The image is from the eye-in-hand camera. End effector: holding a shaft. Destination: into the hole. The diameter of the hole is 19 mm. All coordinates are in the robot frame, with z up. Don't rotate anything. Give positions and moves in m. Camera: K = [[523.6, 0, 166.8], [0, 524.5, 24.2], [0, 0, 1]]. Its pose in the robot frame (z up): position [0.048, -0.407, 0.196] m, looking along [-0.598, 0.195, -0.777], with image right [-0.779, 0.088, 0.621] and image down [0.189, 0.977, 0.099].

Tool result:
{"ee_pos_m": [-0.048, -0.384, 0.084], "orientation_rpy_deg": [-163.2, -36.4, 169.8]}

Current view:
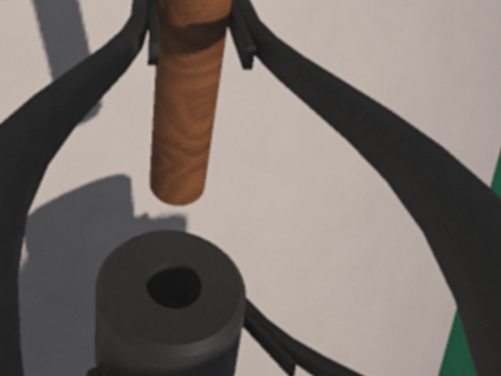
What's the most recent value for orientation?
[-163.2, -36.4, 169.8]

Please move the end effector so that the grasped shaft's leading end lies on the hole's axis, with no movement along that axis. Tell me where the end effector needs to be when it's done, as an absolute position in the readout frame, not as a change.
[-0.041, -0.382, 0.094]
